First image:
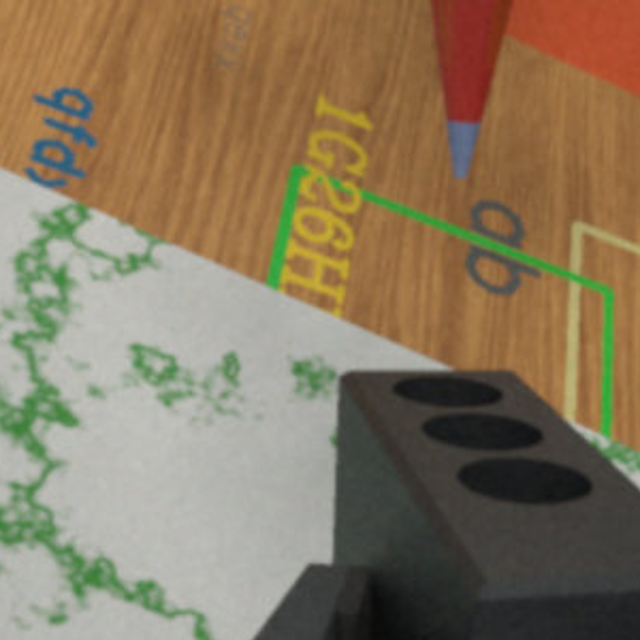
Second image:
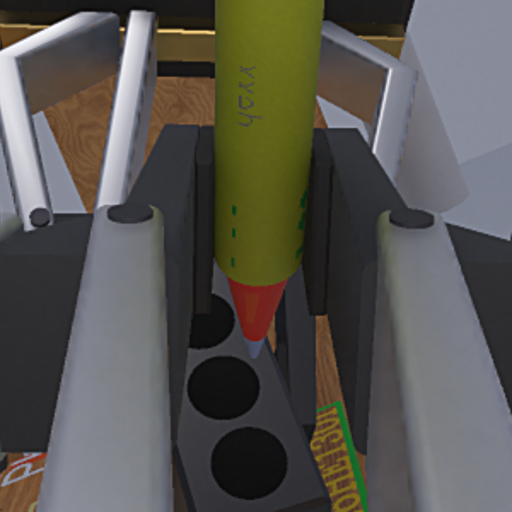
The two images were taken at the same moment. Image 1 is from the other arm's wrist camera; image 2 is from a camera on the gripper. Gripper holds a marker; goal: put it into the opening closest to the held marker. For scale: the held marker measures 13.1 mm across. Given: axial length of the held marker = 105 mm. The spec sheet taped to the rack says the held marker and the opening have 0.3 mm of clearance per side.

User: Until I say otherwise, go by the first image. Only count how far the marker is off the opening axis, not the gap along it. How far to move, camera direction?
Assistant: 4.8 mm away from the camera.

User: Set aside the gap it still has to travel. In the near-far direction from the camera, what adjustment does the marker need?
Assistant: Move it farther from the camera.

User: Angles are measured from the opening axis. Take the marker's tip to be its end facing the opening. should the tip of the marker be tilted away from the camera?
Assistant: no

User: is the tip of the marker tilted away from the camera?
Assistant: yes
